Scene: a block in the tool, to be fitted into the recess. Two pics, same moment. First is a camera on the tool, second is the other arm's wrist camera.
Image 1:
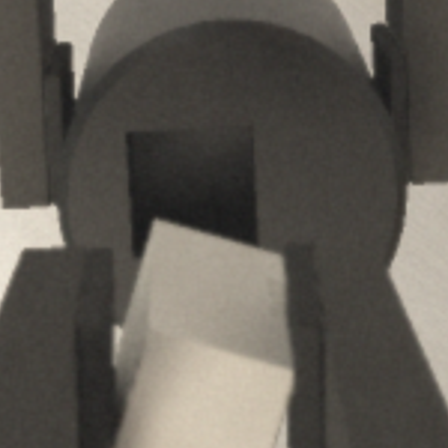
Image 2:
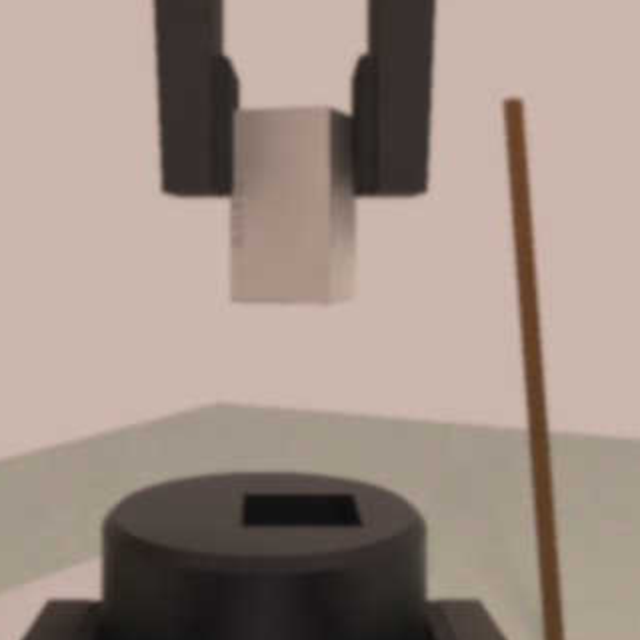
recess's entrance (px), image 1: (192, 191)
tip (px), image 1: (199, 299)
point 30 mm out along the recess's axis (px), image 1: (192, 288)
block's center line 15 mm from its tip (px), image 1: (200, 363)
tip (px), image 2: (295, 300)
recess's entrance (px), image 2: (300, 509)
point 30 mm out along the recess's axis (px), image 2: (300, 294)
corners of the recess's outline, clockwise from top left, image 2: (243, 494), (353, 494), (364, 526), (240, 526)
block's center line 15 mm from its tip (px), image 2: (295, 194)
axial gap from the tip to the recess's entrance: 29 mm
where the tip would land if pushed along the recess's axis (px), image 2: (295, 506)
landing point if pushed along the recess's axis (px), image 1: (198, 203)
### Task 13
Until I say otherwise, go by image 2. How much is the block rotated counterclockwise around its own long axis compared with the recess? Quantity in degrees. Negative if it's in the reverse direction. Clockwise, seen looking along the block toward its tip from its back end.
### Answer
-19.6
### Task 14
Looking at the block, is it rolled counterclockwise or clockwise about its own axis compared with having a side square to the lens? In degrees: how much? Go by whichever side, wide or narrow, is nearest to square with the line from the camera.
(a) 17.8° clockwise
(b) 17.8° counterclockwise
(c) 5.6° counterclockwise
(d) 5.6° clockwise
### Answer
a
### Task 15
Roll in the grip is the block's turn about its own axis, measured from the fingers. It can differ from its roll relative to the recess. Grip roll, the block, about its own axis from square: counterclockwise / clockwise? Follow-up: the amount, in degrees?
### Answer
clockwise, 17.3°
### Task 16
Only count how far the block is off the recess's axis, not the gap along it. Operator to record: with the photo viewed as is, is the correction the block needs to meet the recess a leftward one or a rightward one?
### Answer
Rightward
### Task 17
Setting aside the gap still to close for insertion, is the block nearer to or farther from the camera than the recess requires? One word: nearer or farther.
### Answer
farther
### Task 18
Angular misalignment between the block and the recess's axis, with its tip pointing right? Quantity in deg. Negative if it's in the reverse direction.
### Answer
0.0
